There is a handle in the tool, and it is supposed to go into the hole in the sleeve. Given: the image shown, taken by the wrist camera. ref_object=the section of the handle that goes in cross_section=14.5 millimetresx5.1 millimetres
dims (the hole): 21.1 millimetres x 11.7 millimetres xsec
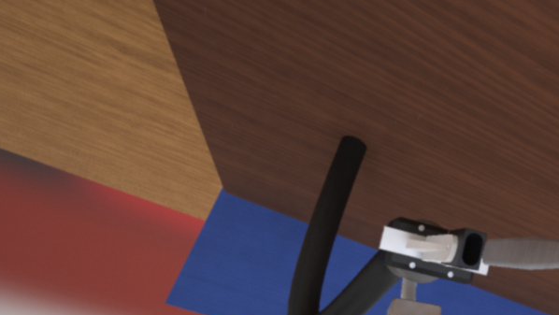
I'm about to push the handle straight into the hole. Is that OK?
Yes. It's lined up and straight, so guide it straight in.

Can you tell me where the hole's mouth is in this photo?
[472, 249]

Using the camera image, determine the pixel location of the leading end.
[485, 252]

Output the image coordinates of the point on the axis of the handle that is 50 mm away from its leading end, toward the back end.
[527, 253]

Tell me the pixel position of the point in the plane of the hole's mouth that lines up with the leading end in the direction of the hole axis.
[471, 252]

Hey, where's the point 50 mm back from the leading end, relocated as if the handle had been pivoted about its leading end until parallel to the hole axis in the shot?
[527, 252]

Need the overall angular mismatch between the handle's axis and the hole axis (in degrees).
0 deg
